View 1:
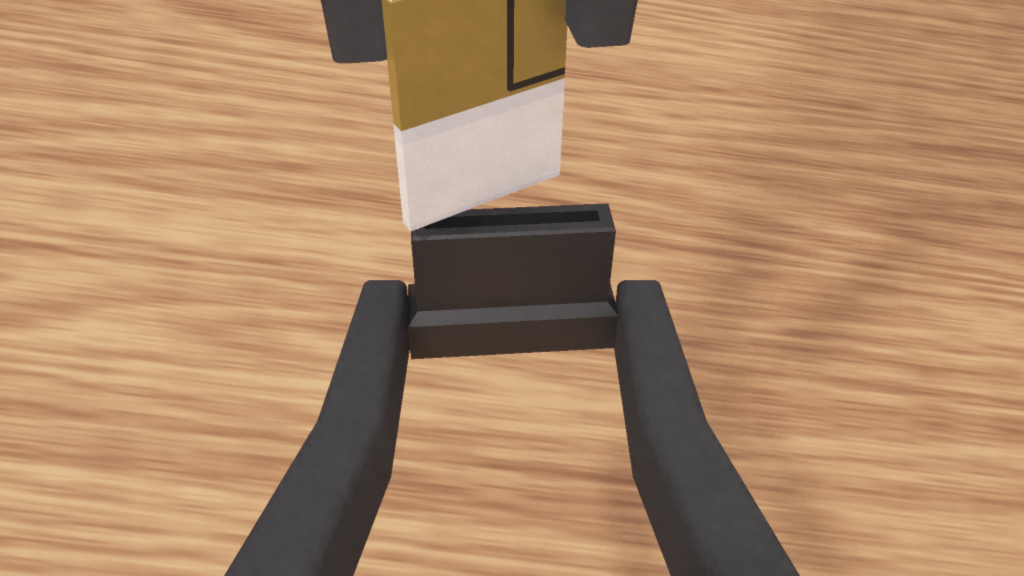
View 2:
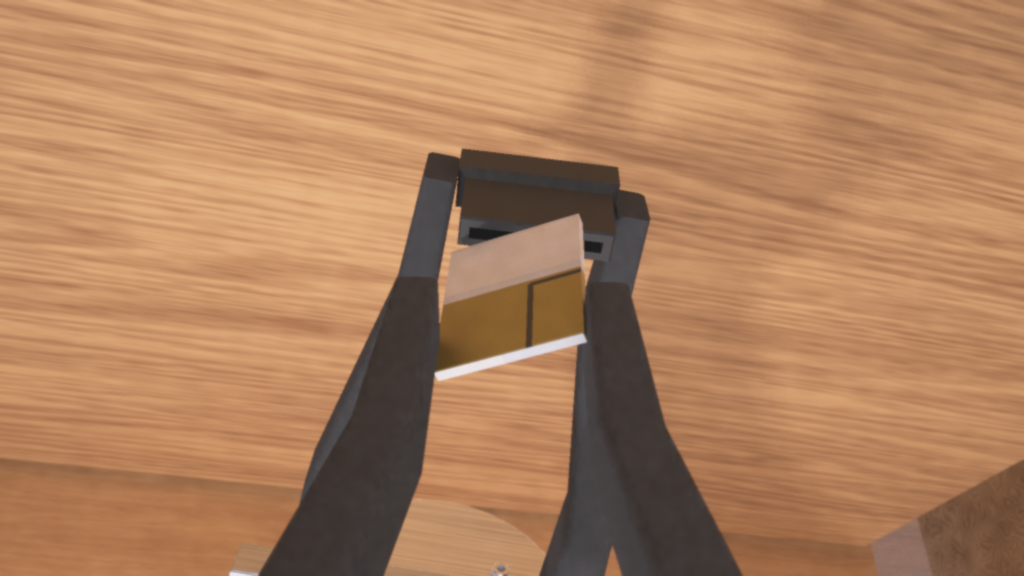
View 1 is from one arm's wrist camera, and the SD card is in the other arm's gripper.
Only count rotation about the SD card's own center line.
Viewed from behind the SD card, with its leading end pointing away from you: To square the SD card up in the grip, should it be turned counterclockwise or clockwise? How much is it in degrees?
22° clockwise

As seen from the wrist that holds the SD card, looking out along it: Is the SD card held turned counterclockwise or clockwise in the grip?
Counterclockwise

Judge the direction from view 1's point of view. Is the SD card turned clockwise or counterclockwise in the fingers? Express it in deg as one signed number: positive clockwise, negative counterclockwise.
-22
